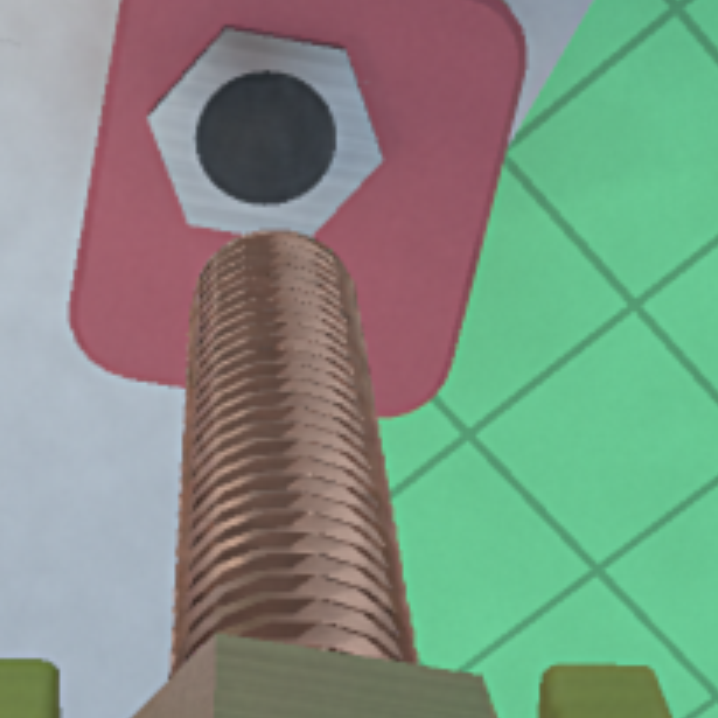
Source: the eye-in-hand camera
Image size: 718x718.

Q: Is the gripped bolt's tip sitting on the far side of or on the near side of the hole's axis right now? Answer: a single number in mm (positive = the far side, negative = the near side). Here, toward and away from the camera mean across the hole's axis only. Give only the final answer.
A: 2
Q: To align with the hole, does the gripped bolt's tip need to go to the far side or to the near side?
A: near side
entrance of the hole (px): (265, 139)
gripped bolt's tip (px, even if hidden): (273, 302)
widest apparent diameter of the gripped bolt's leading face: 152 px
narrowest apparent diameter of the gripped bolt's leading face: 140 px
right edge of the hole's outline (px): (336, 133)
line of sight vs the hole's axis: 18 degrees
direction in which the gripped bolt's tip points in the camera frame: [-0.01, -0.34, 0.94]
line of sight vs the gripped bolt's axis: 23 degrees
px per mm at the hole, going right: 6.8
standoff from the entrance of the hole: 56 mm
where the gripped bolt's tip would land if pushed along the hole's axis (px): (262, 153)
